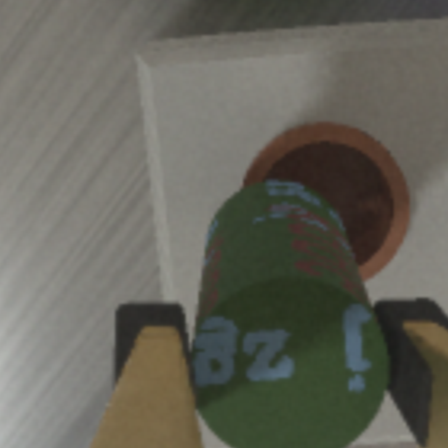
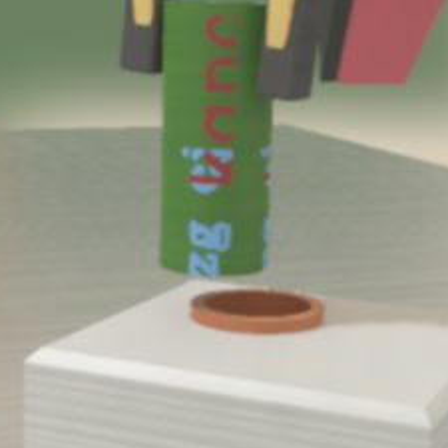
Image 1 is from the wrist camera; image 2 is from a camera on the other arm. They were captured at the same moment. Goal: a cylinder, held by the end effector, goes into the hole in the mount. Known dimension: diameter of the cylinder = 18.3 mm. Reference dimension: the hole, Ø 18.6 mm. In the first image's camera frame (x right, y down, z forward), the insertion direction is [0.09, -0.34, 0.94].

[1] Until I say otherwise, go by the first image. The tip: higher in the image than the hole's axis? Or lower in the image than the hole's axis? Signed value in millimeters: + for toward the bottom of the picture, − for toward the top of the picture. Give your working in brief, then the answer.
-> Tip at x=276, y=249, hole at x=325, y=209
Gap along the axis ≈ 6.6 mm
Pushed straight in, it lands at x=274, y=237
Its miss has a component of 29.2 px toward the bottom of the picture
Scale that way ≈ 7.26 px/mm
Offset = 29.2 / 7.26 = 4.0 mm
Final answer: 4.0

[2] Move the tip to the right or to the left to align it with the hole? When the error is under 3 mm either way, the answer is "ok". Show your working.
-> Tip at x=276, y=249, hole at x=325, y=209
Gap along the axis ≈ 6.6 mm
Pushed straight in, it lands at x=274, y=237
Its miss has a component of 49.0 px to the left
Scale that way ≈ 7.44 px/mm
Offset = 49.0 / 7.44 = 6.6 mm
Final answer: right

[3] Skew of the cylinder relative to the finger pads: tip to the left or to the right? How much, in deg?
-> 6° right

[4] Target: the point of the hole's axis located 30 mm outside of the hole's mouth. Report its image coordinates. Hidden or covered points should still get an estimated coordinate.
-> x=344, y=271

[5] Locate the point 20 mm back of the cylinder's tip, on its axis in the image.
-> x=281, y=295

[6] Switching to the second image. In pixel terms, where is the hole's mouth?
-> x=257, y=303

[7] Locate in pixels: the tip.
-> x=213, y=265

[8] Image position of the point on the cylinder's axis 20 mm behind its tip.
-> x=216, y=147

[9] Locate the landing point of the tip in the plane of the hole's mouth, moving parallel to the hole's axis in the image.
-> x=212, y=302
